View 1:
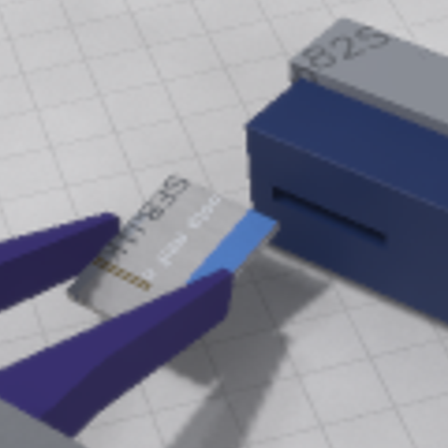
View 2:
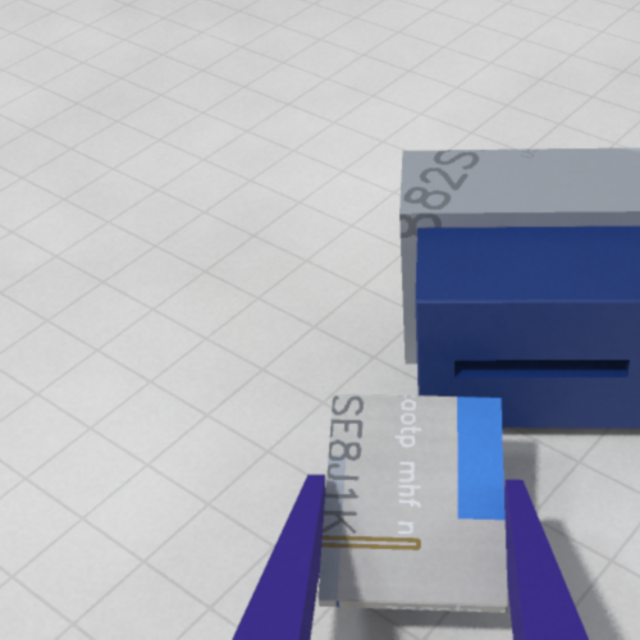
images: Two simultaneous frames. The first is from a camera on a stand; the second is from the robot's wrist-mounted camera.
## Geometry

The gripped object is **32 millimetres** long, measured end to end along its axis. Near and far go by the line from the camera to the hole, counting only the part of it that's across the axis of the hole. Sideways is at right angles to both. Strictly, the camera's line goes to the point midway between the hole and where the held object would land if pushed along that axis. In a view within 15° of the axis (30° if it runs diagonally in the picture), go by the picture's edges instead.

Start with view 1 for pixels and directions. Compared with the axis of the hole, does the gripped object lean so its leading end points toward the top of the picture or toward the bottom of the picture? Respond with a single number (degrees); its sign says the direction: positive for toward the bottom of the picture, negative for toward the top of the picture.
-6.4

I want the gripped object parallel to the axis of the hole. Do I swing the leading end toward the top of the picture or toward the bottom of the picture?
down

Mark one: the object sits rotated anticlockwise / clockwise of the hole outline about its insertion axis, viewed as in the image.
clockwise

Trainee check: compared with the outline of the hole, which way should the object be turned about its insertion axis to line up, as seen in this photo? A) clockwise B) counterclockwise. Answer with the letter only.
B

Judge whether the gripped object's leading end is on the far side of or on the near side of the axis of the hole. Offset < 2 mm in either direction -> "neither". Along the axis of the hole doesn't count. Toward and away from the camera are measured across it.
far side

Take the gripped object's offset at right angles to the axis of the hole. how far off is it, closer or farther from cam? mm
farther, 11 mm

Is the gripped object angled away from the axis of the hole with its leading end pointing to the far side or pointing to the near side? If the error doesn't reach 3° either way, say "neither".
near side

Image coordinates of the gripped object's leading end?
(226, 200)

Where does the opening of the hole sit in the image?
(328, 217)

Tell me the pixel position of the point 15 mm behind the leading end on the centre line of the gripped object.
(176, 256)

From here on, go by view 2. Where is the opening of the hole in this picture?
(541, 368)

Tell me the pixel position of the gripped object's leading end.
(416, 399)

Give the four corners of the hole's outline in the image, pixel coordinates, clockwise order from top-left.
(454, 360), (629, 359), (627, 377), (454, 377)

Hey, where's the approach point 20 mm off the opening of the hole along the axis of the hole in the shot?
(549, 471)

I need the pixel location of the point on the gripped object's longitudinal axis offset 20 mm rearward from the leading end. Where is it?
(414, 522)

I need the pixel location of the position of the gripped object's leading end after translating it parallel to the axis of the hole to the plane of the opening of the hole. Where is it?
(417, 367)

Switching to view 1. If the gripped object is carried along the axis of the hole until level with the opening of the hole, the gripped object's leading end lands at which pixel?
(248, 180)
